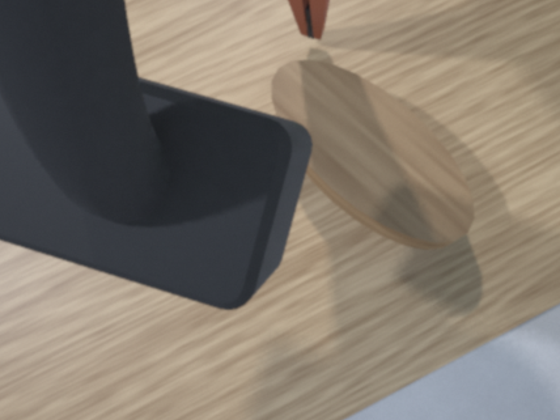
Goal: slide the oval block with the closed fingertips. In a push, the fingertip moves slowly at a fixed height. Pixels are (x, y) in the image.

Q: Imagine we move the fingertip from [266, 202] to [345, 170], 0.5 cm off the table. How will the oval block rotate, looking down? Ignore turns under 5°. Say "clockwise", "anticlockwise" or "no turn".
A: no turn
